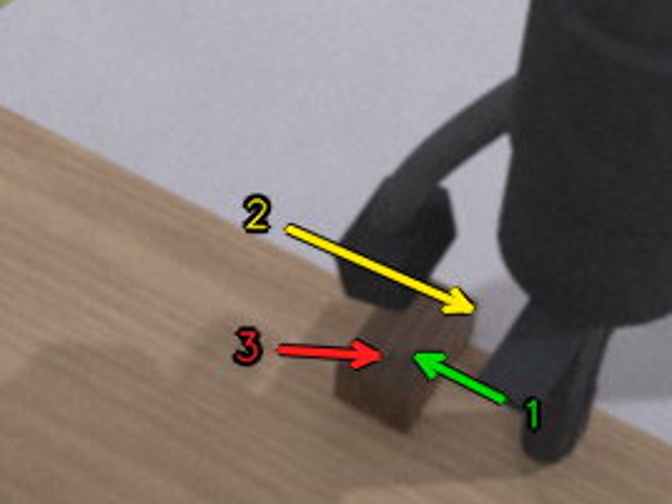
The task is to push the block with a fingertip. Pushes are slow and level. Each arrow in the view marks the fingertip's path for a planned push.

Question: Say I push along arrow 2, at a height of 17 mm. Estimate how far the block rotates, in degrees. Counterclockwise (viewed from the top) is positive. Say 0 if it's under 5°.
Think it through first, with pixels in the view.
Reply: The push goes from (289, 229) to (468, 308).
In the view, it goes mostly right.
The center of mass is at (406, 349). Projected to the push's height, it's at (407, 340).
The push's line passes above the center of mass.
Pushing right, above the center of mass, turns it clockwise.
Answer: -56
